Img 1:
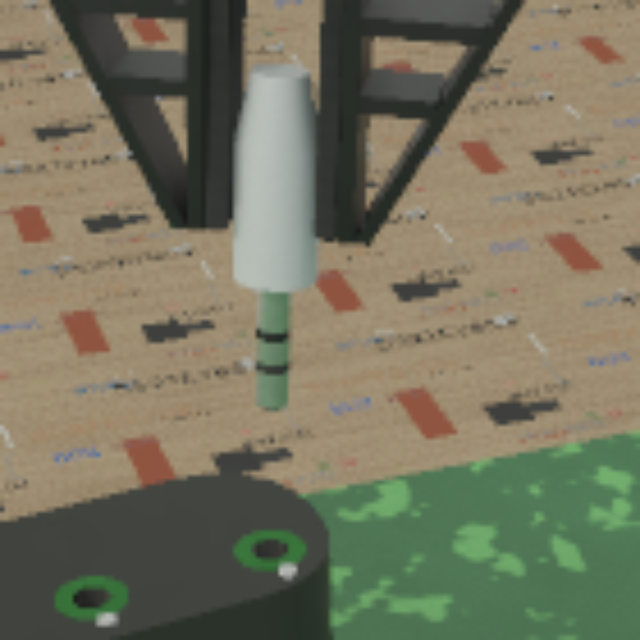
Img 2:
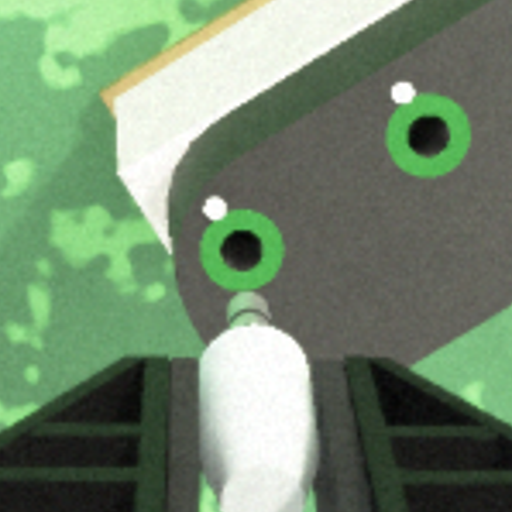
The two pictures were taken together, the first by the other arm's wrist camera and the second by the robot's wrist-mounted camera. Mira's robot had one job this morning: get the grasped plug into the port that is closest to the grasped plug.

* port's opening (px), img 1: (270, 550)
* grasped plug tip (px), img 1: (271, 406)
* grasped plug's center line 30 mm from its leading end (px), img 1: (278, 117)
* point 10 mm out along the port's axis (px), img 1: (266, 471)
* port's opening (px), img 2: (241, 250)
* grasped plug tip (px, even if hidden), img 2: (247, 308)
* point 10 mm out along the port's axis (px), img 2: (250, 275)
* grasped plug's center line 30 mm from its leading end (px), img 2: (260, 471)
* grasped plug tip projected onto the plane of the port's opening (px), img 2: (233, 261)
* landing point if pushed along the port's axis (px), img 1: (278, 545)

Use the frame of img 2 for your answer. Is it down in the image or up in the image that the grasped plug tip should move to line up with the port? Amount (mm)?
up, 1 mm

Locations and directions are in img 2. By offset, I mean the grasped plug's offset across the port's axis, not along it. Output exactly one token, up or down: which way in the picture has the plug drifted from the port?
down

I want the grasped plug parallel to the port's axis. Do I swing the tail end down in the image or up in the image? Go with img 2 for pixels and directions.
up

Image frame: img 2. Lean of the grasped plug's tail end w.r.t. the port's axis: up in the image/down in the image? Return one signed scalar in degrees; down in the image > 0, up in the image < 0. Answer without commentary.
7

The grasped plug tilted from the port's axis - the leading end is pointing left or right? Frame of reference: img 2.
right

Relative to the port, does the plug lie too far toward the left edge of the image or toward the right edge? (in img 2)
It lies too far toward the left edge.

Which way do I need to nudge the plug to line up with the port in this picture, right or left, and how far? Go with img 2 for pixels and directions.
Right, 1 mm

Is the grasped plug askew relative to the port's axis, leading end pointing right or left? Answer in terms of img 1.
left

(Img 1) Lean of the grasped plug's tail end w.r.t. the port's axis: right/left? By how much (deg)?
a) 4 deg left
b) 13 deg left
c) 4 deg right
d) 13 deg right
c
